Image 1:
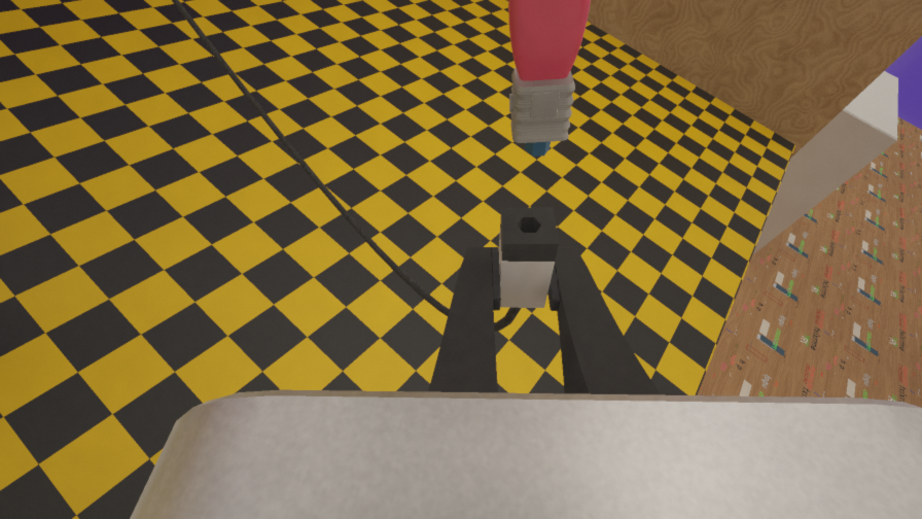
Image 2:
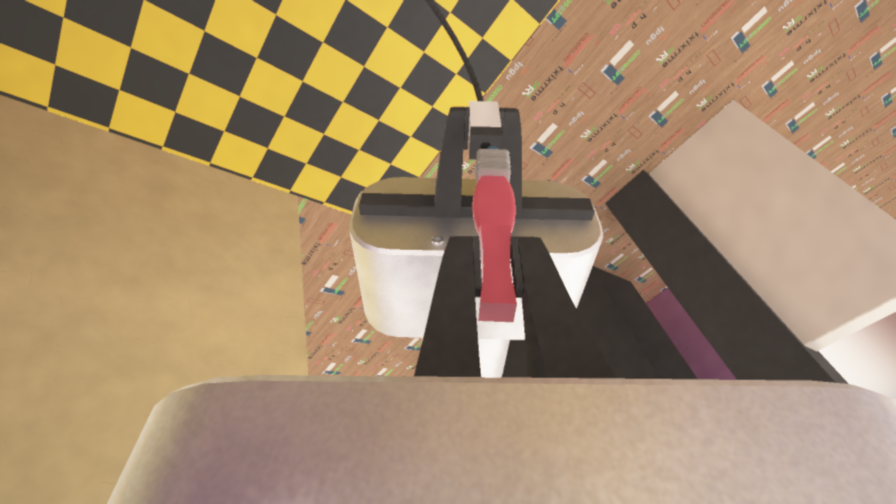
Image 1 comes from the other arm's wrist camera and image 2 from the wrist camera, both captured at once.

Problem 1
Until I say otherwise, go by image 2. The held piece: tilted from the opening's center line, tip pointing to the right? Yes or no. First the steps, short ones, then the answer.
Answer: Tip at [492, 151]
50 mm back along its center line: [495, 265]
If it were straight, that would be at [503, 268]
The difference has a component of 7.7 px to the left
At about 4.02 px/mm, that's 7.7 / 4.02 = 1.9 mm
Its tail end leans asin(1.9 / 50) = 2° that way, so its tip points to the right
Final answer: Yes
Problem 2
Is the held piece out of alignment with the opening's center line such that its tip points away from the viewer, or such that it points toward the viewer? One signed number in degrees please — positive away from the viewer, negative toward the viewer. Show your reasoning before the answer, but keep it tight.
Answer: If it were straight, the held piece would be seen about 35° from end-on
It's seen about 34° from end-on
Its tail end leans 35 - 34 = 1° toward the viewer, so its tip points away from the viewer
Final answer: 1
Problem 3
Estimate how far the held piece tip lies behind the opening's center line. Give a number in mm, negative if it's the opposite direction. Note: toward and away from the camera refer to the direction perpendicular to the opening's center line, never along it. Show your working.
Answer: Image 2: tip at [492, 151], opening at [485, 147]
Image 1: tip at [537, 149], opening at [529, 224]
Let g be the gap along the axis, d the offset away from image 2's camera, and s the offset to the right in image 2
s ≈ 2.2 mm
In image 2 it looks 1.4 mm out along the axis: 0.57 g + 0.82 d - 0.01 s = 1.4
In image 1 it looks 14.8 mm out along the axis: 0.69 g - 0.68 d + 0.24 s = 14.8
Solving: g = 13.3 mm, d = -7.5 mm
Final answer: -7.5
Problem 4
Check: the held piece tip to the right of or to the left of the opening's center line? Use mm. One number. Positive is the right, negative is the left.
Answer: 2.2
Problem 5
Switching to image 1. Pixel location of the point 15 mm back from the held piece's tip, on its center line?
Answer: [543, 76]
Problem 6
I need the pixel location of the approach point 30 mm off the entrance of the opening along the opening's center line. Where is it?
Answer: [547, 92]
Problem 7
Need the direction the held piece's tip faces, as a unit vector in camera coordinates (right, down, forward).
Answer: [0.07, 0.64, 0.76]
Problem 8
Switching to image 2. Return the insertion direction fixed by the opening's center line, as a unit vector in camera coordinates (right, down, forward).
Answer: [0.01, -0.74, 0.67]
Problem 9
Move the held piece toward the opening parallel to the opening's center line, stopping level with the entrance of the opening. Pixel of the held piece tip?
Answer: [489, 129]
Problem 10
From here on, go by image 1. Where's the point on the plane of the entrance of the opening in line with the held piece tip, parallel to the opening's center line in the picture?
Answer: [530, 199]
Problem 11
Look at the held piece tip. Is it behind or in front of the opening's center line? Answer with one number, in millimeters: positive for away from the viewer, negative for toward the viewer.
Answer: 7.7
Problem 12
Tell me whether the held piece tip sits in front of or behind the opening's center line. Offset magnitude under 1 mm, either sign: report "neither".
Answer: Behind
